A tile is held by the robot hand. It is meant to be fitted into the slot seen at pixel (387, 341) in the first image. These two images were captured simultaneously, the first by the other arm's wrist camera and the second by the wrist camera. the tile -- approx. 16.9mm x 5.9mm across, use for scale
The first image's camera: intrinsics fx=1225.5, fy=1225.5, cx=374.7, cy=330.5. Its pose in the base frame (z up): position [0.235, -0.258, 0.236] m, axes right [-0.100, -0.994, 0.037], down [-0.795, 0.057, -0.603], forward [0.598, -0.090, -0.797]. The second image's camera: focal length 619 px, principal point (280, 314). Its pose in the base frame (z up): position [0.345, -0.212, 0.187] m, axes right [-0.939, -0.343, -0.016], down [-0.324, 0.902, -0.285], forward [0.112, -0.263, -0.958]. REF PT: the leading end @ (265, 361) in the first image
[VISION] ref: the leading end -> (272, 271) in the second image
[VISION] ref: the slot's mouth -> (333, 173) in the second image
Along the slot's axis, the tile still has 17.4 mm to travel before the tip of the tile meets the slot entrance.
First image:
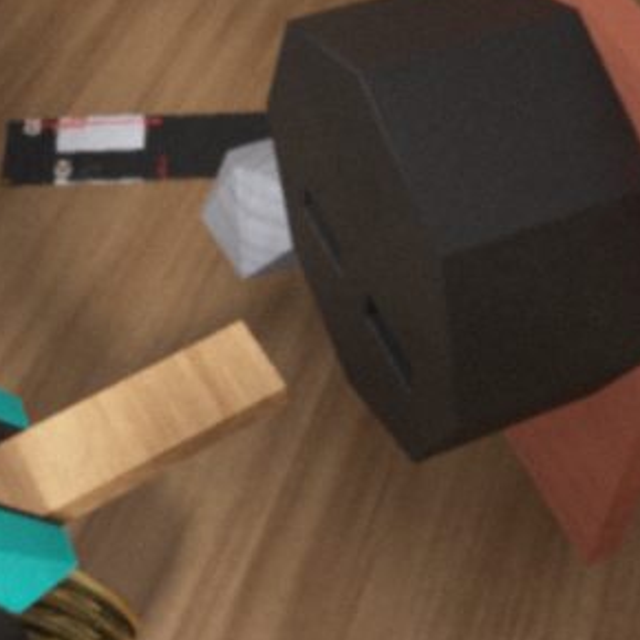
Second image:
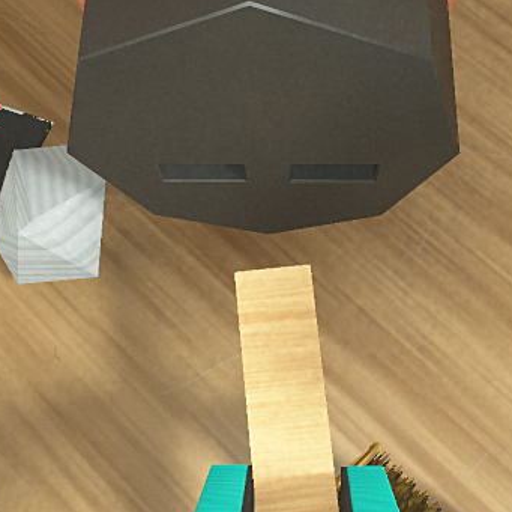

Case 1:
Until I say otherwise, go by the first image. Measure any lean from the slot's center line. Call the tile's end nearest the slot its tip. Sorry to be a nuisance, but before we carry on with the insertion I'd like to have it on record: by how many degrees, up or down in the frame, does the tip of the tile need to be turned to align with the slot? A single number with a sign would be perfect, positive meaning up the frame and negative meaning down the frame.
-8°

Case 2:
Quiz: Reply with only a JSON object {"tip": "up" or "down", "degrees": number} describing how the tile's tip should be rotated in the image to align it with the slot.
{"tip": "down", "degrees": 8}

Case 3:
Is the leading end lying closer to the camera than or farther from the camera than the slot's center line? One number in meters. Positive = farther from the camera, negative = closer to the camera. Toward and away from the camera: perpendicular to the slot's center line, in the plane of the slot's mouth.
0.0181

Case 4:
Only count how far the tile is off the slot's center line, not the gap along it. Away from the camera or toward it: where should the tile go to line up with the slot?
Toward it
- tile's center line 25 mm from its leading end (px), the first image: (141, 426)
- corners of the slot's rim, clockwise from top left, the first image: (365, 291), (411, 369), (408, 392), (364, 315)
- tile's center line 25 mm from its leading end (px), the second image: (284, 380)
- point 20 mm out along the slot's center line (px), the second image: (334, 260)
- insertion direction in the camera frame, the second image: [0.01, -0.96, 0.29]
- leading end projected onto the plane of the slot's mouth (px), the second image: (273, 201)
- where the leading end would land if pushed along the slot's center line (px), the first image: (353, 330)

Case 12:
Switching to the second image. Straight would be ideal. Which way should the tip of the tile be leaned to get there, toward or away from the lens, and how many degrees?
Away from the lens, 5°
